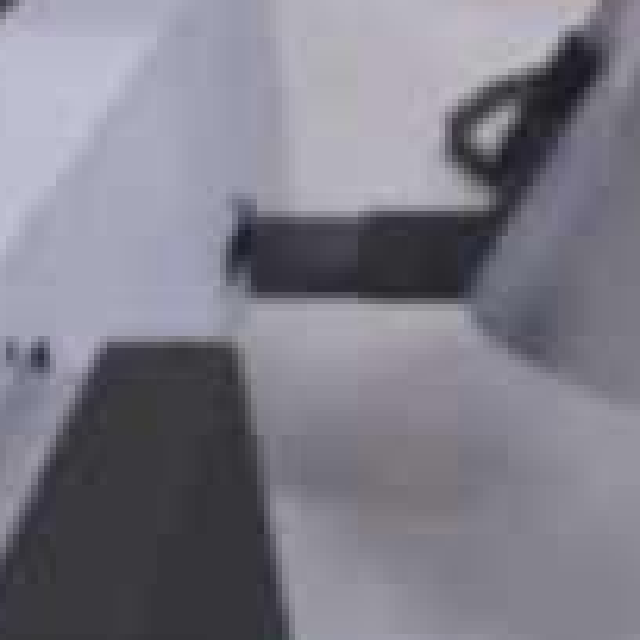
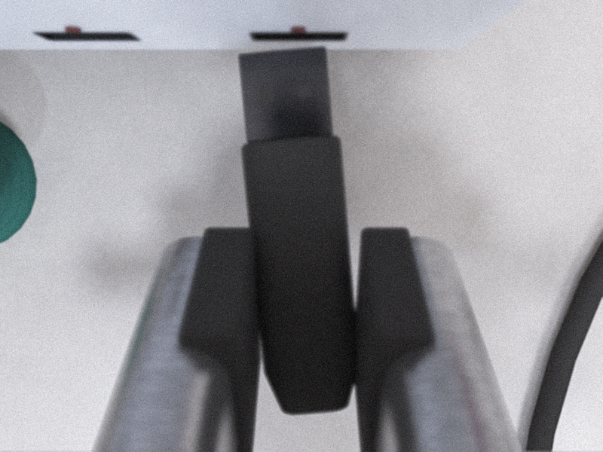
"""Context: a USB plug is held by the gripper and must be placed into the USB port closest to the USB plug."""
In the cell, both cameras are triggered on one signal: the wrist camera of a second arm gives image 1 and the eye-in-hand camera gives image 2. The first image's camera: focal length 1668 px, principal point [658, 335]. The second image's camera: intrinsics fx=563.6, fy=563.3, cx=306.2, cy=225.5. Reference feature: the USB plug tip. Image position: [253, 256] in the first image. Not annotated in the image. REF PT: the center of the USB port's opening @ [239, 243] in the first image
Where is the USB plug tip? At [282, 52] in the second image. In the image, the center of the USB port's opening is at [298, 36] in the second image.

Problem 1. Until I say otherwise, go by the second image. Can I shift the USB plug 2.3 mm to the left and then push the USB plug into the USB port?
Not yet. That move goes the wrong way. Swing the USB plug's tail end 5.1 degrees to the left, pivoting on its tip. Move the USB plug 2.3 mm to the right. Then slide it straight in.

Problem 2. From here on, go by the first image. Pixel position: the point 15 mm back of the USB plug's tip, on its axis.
[390, 255]

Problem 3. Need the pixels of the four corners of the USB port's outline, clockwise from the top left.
[250, 198], [255, 234], [228, 290], [223, 253]

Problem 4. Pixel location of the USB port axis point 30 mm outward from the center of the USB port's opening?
[508, 255]

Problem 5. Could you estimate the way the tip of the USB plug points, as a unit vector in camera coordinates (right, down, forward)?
[-1.00, 0.01, -0.05]

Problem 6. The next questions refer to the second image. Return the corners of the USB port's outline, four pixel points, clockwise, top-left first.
[252, 32], [344, 32], [342, 40], [255, 40]

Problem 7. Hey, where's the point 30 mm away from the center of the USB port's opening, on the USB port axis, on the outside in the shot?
[299, 251]

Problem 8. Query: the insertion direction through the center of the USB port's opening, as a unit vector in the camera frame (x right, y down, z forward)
[0.00, -0.99, -0.11]

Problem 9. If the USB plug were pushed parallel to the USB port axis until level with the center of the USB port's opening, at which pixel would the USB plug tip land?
[282, 36]

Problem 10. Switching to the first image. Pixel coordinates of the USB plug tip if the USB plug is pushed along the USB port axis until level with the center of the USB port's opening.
[234, 255]

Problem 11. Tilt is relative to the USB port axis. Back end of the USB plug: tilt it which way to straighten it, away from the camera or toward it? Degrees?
Toward the camera, 4.3°

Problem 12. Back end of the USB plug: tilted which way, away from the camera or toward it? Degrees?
Away from the camera, 4.3°
